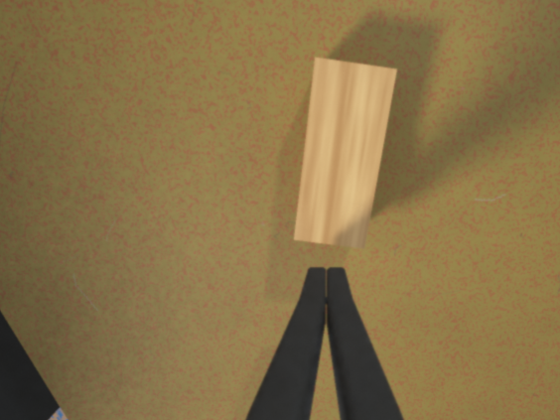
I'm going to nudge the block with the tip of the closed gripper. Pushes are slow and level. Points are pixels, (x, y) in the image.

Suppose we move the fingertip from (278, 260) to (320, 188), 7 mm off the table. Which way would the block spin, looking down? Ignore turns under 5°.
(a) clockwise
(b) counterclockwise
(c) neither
c
